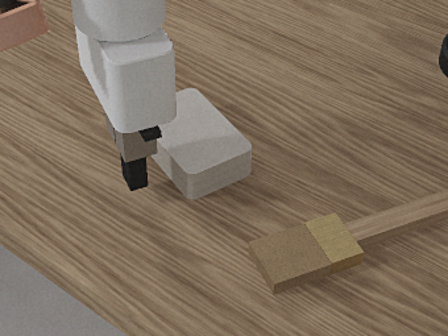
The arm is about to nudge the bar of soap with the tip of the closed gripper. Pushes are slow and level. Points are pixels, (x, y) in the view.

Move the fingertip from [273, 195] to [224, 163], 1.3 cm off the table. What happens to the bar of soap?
It slides along with almost no turn.
